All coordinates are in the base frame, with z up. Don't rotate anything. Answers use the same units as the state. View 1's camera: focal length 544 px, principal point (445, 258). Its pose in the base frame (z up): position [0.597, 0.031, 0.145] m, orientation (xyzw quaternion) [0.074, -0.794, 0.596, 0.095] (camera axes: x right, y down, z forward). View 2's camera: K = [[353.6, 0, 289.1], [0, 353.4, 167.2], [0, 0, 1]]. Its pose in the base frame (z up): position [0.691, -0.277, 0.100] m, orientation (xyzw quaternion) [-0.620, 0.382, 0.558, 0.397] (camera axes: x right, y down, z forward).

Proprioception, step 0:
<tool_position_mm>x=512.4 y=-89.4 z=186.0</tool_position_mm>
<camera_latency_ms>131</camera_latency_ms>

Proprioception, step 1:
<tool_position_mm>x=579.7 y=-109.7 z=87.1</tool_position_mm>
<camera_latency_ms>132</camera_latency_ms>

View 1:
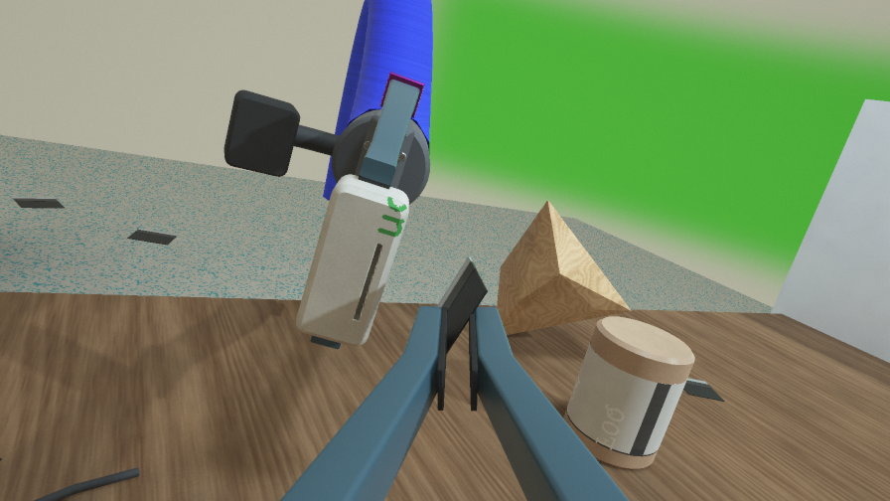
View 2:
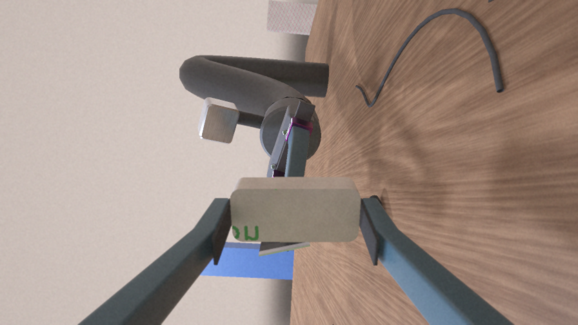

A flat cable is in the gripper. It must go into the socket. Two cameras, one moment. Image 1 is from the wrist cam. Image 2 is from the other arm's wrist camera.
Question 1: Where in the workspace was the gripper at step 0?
x=512.4 y=-89.4 z=186.0
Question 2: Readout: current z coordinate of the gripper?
87.1 mm
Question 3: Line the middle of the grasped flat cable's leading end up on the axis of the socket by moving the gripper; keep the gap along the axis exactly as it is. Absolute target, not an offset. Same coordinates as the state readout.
x=604.3 y=-108.2 z=81.8
